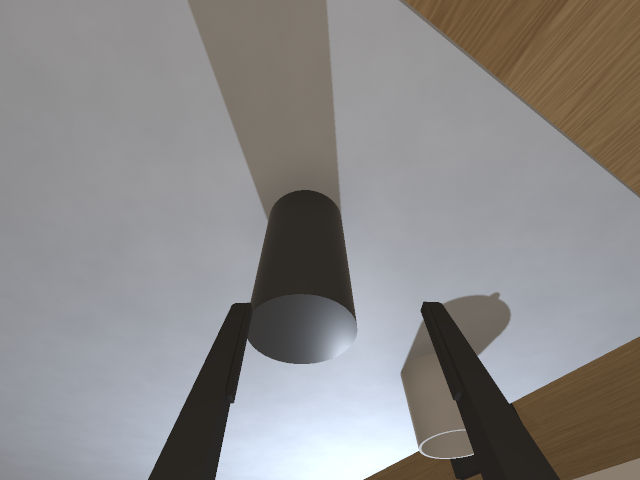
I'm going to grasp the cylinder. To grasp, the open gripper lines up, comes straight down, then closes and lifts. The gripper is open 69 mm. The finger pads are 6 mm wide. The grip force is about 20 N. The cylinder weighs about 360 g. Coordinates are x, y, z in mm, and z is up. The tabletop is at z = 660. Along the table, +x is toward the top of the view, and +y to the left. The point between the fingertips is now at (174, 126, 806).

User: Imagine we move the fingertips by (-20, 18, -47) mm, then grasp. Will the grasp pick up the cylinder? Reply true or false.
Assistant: false

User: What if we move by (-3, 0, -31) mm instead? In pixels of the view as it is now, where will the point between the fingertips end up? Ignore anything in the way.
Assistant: (332, 262)

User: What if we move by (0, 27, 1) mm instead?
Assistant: (269, 308)

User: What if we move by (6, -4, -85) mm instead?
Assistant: (335, 194)

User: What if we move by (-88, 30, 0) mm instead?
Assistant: (280, 409)

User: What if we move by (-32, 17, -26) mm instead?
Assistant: (301, 309)

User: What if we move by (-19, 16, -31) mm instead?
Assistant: (302, 284)

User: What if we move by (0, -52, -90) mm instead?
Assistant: (408, 198)
